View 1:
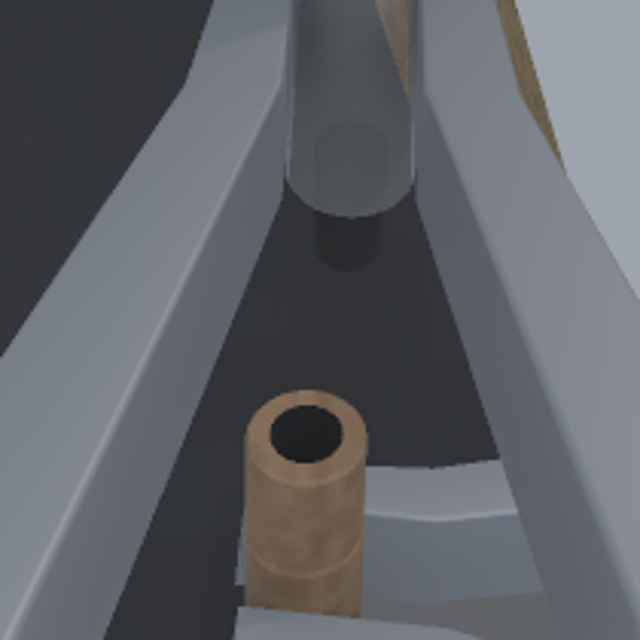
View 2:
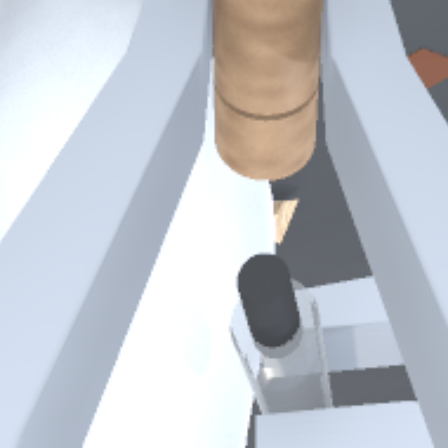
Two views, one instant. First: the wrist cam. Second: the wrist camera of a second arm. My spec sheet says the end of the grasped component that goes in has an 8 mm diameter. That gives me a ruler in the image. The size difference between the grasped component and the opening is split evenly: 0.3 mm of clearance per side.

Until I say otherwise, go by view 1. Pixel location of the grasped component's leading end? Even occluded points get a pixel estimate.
(347, 244)
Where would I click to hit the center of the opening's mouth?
(306, 433)
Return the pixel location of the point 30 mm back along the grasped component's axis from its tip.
(355, 25)
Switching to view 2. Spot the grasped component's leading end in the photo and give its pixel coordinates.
(262, 277)
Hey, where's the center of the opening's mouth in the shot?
(264, 138)
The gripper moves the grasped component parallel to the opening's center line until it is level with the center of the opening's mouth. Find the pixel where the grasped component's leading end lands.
(264, 164)
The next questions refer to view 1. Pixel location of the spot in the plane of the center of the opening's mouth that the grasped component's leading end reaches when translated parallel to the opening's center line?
(342, 433)
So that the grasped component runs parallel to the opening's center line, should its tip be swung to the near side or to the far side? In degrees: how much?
near side, 10.1°
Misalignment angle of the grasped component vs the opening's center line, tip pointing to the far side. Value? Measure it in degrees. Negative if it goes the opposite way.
10.1
